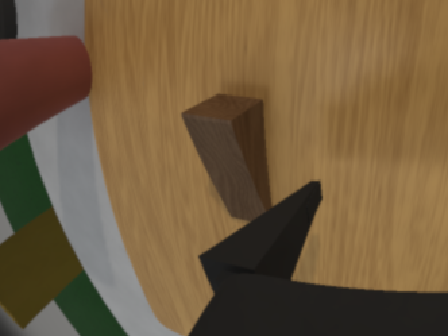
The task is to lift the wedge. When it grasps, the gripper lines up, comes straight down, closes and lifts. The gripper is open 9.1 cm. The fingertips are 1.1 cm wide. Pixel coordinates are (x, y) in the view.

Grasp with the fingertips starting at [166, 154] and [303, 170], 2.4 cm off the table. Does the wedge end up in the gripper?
Yes
